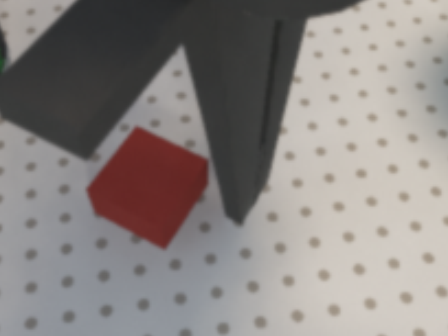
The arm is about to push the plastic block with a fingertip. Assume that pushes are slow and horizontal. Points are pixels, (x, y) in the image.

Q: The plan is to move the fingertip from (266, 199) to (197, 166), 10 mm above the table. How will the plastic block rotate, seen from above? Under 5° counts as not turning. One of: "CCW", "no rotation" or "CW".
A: CCW
